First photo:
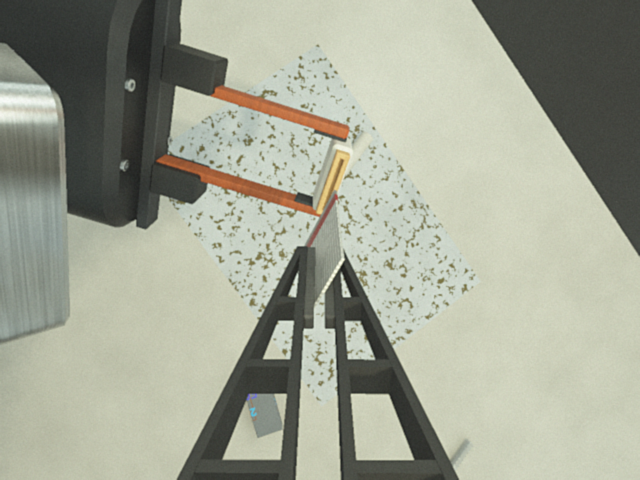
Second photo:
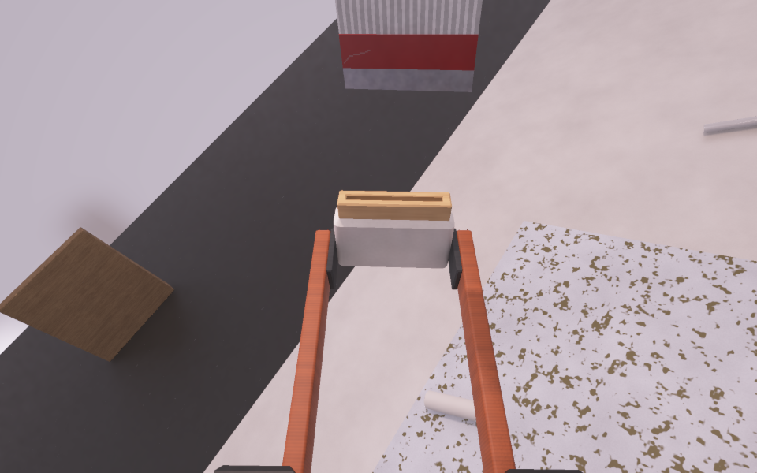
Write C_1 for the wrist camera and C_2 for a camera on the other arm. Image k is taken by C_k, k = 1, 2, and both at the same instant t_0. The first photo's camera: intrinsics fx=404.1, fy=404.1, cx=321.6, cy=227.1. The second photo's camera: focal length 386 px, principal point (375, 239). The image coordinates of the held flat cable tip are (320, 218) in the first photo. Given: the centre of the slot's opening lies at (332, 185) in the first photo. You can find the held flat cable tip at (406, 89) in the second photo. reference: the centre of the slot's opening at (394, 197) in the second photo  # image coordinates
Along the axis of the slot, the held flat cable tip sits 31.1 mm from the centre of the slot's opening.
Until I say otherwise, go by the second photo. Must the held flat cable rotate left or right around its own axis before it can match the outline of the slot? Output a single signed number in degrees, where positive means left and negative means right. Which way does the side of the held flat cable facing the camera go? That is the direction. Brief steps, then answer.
Across its tip, its midline runs from (346, 87) to (471, 90)
Matched to the slot, that would run from (344, 91) to (471, 86)
So it's rolled about 9° left
So: -9
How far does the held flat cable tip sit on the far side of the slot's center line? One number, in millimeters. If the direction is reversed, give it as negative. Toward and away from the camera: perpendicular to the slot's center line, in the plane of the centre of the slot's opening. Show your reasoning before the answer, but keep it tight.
The second photo: tip at (406, 89), slot at (394, 197)
The first photo: tip at (320, 218), slot at (332, 185)
Let g be the gap along the axis, d the offset away from the second photo's camera, and s the offset to the right in the second photo
s ≈ 1.9 mm
In the second photo it looks 21.0 mm out along the axis: 0.78 g + 0.63 d - 0.01 s = 21.0
In the first photo it looks -5.2 mm across the axis (right is positive): 0.92 d - 0.4 s = -5.2
Solving: g = 30.8 mm, d = -4.8 mm
So: -4.8
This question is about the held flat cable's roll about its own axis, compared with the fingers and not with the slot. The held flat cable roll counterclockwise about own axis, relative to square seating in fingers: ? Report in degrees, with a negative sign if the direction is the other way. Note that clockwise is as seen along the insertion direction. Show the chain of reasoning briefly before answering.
Across its tip, its midline runs from (346, 87) to (471, 90)
Square in the fingers, that would run from (345, 100) to (465, 78)
So it's rolled about 26° clockwise
So: -26
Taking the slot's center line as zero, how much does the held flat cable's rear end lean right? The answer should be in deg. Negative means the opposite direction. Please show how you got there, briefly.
Tip at (406, 89)
10 mm back along its center line: (406, 33)
If it were straight, that would be at (409, 33)
The difference has a component of 2.9 px left
At about 5.72 px/mm, that's 2.9 / 5.72 = 0.5 mm
Its rear end leans asin(0.5 / 10) = 3° that way, so its tip points right
So: -3
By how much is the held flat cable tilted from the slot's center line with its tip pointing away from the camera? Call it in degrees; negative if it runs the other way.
+1
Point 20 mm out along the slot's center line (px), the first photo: (333, 205)
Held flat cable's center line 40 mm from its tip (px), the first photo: (320, 278)
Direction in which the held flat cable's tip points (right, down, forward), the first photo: [-0.01, -0.42, 0.91]
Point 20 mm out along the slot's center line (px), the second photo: (396, 127)
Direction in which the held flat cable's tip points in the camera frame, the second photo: [0.06, 0.69, 0.72]
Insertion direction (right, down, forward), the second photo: [0.01, 0.70, 0.71]
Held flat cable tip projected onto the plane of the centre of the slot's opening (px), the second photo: (401, 210)
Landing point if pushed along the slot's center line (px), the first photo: (320, 186)
